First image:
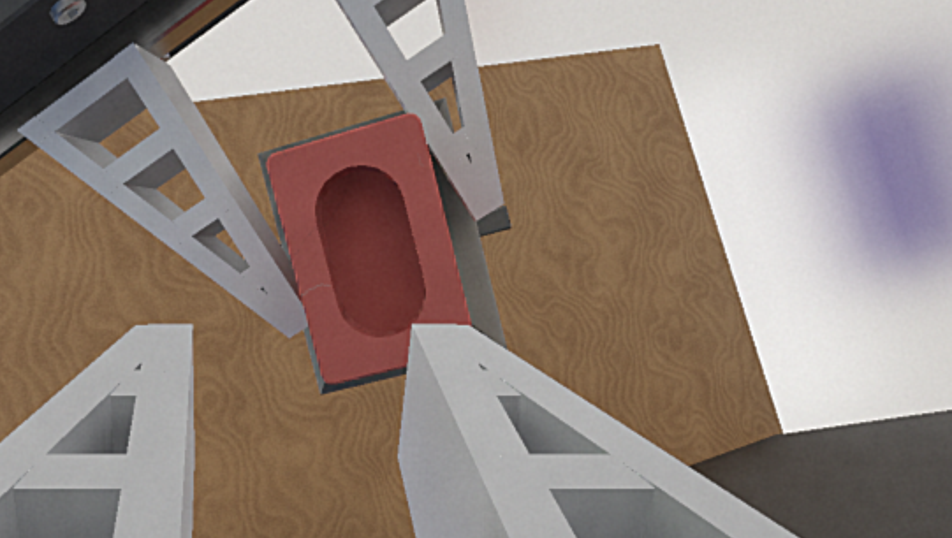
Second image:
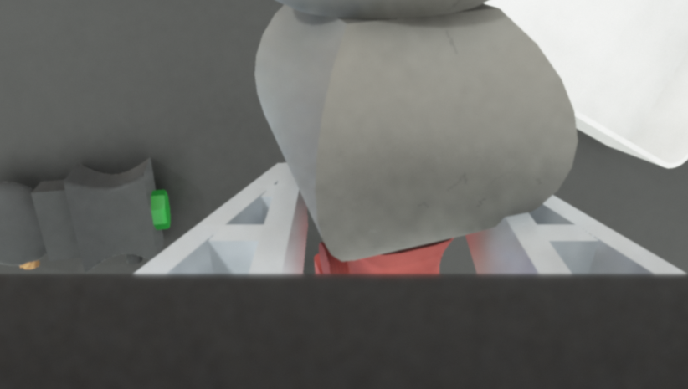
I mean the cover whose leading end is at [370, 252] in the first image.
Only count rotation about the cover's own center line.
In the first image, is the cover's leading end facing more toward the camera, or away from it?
toward
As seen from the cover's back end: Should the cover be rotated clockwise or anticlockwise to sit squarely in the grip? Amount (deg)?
clockwise, 18°
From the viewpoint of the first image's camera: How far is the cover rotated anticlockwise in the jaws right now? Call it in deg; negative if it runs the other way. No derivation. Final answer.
-18
